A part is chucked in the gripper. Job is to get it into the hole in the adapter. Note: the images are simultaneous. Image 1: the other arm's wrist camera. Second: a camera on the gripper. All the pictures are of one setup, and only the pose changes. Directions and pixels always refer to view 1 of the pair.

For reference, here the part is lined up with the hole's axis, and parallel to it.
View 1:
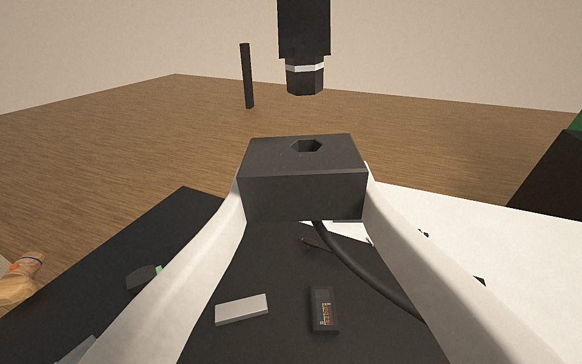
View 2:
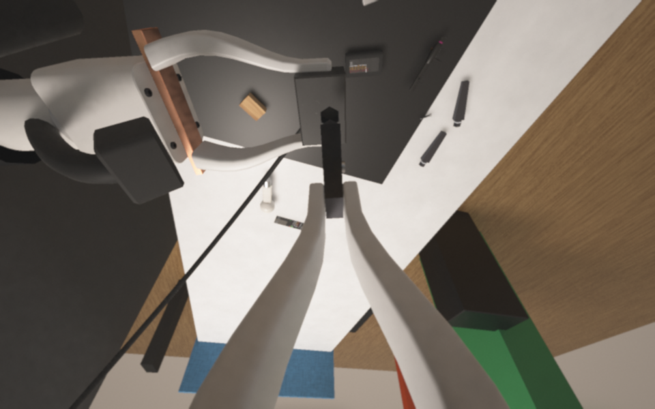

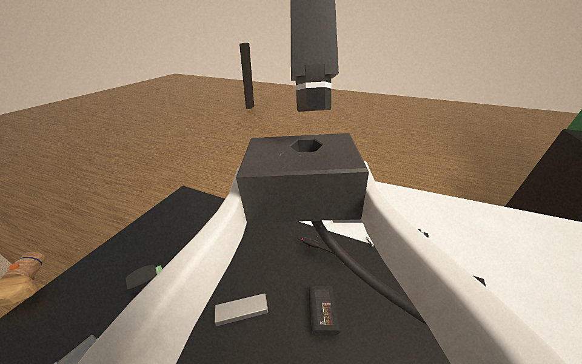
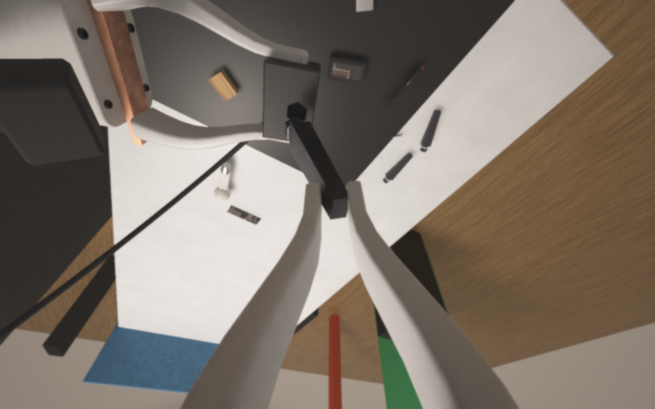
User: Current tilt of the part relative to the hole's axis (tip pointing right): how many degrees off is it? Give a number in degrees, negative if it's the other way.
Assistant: 1

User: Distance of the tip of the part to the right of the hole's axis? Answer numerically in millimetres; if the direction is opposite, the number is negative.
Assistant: 3.0
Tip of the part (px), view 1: (314, 110)
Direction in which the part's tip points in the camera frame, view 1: [0.06, 0.96, 0.28]

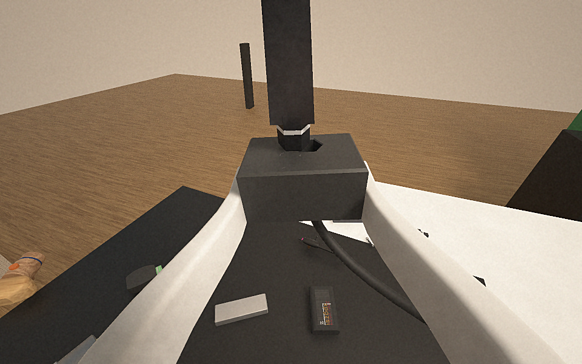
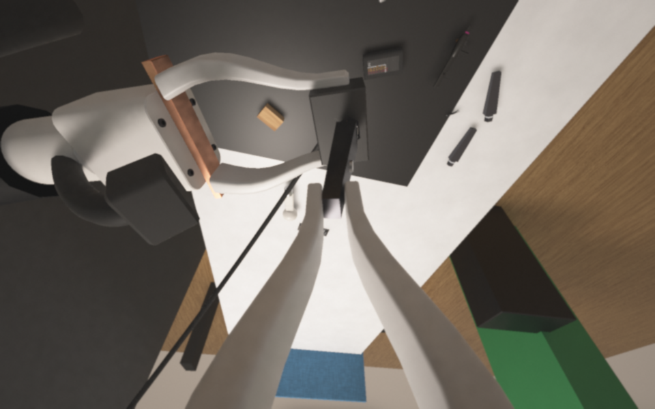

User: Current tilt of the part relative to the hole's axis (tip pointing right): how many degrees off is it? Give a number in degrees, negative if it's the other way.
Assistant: 0

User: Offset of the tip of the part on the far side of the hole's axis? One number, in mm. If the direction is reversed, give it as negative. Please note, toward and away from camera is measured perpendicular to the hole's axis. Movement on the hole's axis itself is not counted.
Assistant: -0.1

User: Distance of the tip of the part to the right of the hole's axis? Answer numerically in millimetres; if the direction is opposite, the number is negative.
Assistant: -4.7
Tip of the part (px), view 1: (294, 143)
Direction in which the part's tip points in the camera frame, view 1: [0.05, 0.74, 0.67]

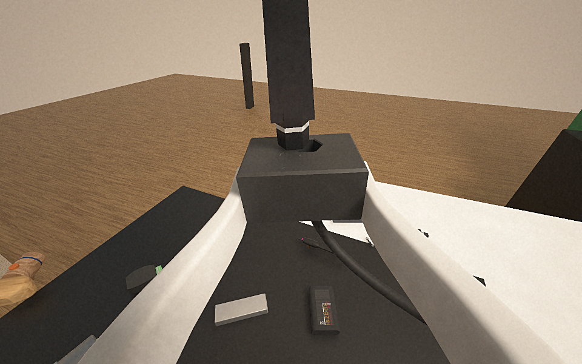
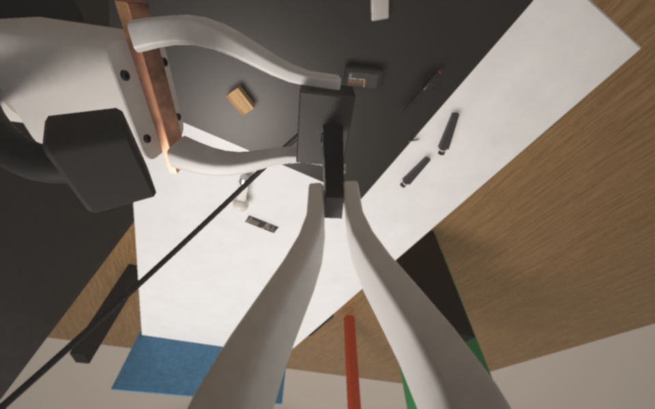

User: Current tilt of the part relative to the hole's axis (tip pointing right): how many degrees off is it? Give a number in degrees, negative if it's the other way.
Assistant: 0

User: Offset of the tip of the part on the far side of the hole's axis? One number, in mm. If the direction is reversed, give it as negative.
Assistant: -0.1

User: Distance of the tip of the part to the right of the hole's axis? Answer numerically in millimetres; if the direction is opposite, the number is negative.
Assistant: -4.8
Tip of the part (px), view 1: (293, 143)
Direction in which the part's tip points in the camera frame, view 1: [0.07, 0.81, 0.59]

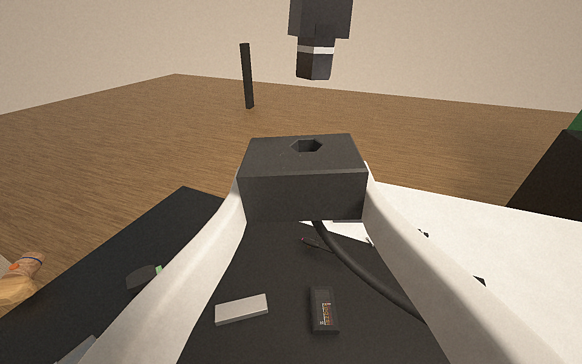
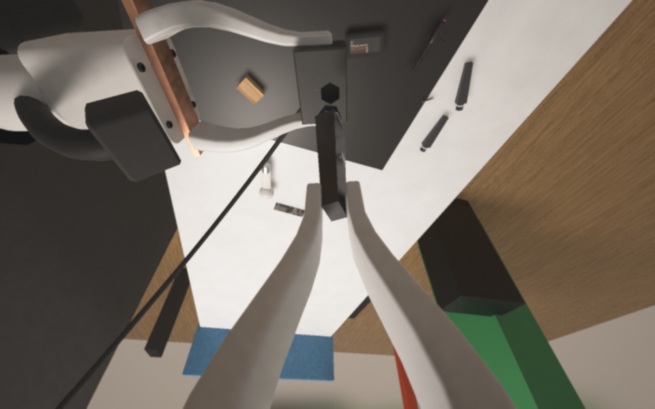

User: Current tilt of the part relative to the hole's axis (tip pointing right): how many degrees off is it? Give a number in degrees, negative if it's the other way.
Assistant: -6

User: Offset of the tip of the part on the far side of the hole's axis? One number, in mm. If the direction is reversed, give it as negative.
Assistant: -1.0

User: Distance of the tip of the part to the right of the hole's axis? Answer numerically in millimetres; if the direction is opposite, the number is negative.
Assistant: 2.8
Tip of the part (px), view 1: (313, 76)
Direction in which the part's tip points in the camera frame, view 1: [-0.05, 0.82, 0.58]

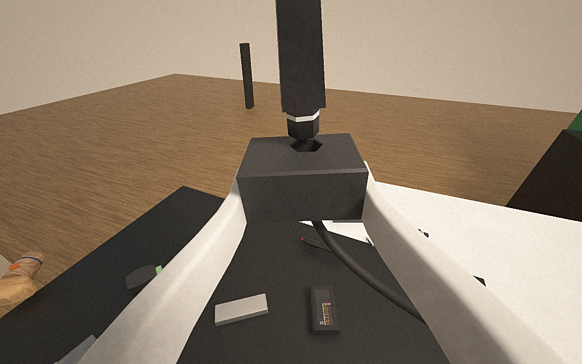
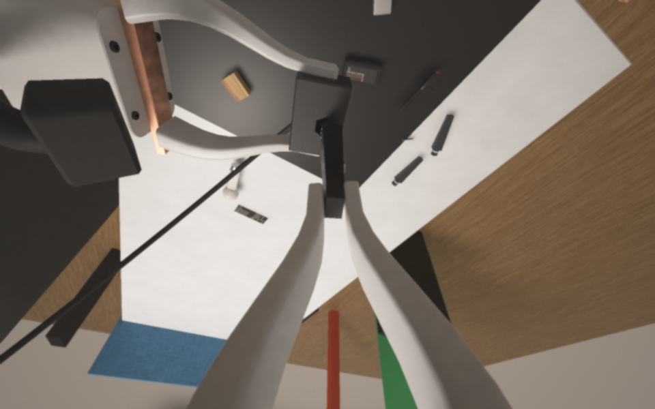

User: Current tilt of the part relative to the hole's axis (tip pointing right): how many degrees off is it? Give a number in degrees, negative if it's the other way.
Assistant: 1

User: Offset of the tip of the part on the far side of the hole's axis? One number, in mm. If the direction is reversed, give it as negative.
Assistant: 2.9

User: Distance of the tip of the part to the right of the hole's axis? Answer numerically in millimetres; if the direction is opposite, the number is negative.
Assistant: -0.9
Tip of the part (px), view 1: (303, 134)
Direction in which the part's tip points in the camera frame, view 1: [0.08, 0.82, 0.57]
